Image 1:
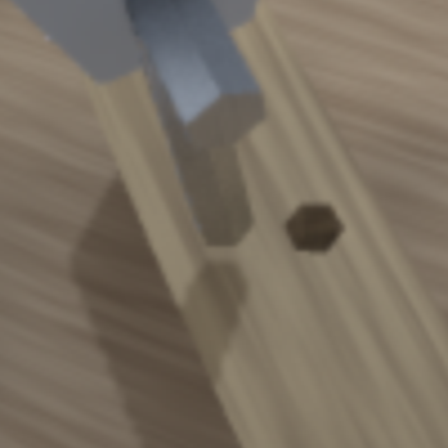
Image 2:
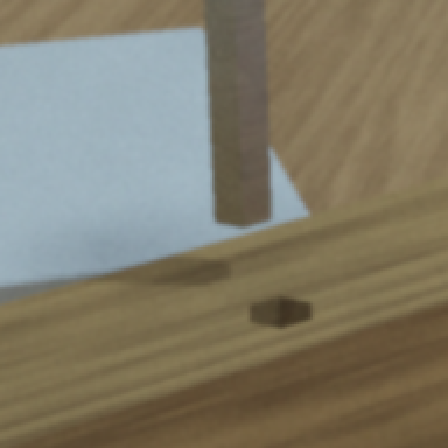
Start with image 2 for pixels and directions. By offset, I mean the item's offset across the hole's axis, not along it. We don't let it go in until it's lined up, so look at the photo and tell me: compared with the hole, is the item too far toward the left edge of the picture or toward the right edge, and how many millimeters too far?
Toward the left edge, 4 mm
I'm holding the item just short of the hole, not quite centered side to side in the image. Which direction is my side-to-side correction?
Rightward.
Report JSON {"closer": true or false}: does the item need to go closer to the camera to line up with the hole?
{"closer": true}
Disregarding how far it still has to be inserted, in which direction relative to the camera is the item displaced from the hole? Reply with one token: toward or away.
away
